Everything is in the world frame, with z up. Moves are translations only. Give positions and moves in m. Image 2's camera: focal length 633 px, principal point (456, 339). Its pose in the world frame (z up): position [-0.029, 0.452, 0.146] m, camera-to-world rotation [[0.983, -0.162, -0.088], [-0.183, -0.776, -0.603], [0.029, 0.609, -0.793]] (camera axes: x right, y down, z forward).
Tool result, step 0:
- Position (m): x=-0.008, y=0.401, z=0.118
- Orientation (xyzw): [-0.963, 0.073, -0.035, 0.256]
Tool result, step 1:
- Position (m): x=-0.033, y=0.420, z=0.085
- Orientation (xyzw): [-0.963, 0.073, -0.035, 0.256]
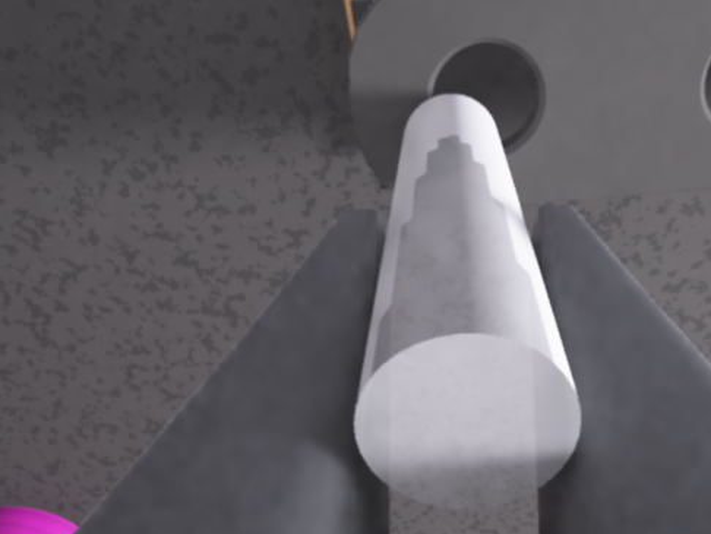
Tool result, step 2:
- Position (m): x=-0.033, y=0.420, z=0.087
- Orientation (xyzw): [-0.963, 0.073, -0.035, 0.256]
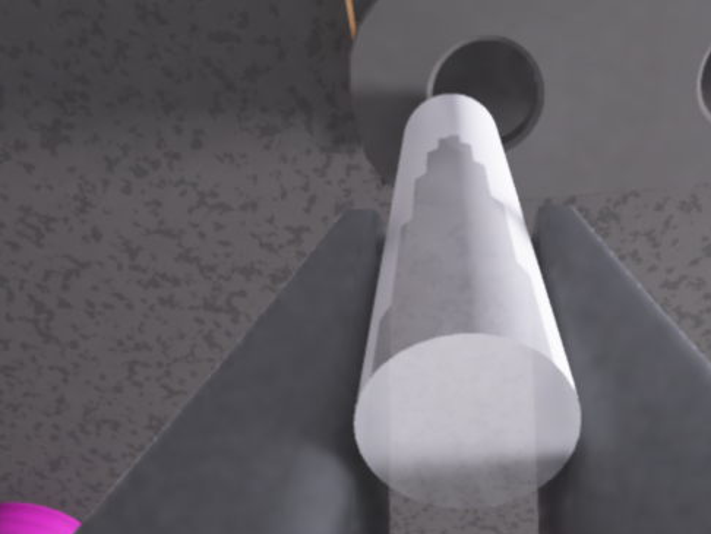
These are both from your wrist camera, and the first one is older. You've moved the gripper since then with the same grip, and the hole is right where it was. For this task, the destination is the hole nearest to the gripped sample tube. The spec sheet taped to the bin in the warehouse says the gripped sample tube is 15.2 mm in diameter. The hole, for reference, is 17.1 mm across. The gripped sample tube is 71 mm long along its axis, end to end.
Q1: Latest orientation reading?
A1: [-0.963, 0.073, -0.035, 0.256]
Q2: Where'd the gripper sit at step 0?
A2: x=-0.008, y=0.401, z=0.118
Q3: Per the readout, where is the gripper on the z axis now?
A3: 0.087
